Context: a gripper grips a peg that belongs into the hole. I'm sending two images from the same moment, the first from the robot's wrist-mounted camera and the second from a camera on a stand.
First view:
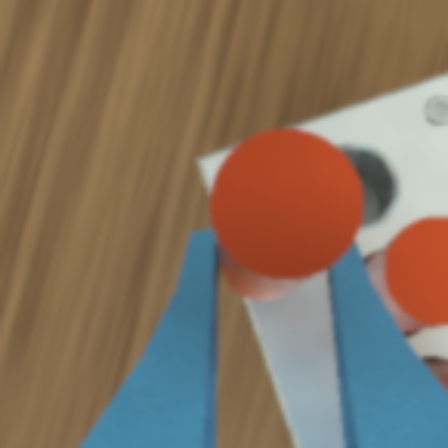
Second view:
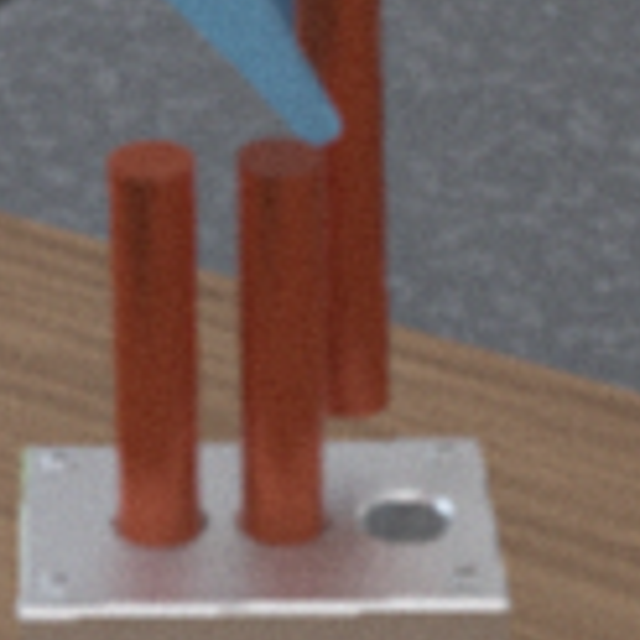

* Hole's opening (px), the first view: [354, 187]
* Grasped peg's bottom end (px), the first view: [261, 260]
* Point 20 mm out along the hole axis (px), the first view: [362, 169]
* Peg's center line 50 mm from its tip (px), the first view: [271, 236]
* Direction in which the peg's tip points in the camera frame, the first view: [0.04, 0.13, 0.99]
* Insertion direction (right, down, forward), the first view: [0.07, 0.15, 0.99]
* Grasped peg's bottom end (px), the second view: [349, 397]
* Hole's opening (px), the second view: [405, 517]
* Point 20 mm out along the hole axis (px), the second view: [406, 393]
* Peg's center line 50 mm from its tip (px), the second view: [340, 86]
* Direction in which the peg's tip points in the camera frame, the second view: [0.08, 0.89, 0.44]
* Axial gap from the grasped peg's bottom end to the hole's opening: 9 mm
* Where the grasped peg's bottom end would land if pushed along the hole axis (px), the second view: [349, 454]
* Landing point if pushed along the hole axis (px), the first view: [262, 264]
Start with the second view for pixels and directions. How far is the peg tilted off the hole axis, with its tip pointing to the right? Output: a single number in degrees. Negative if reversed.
2
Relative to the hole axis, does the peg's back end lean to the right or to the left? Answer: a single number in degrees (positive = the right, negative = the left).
-2
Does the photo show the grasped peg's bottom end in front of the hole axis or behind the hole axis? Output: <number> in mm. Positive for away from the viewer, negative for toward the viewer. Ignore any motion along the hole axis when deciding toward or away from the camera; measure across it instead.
17
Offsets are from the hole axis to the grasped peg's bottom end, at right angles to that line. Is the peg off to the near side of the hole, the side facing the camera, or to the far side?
far
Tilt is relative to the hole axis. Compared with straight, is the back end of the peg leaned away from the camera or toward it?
Toward the camera
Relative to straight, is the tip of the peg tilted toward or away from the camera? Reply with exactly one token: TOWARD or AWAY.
AWAY
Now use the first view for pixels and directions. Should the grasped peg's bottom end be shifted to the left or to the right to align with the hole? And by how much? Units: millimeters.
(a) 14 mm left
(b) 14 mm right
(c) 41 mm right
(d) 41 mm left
b
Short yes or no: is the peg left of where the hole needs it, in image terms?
Yes
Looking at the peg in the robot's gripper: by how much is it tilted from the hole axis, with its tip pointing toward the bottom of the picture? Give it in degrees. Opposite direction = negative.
-1
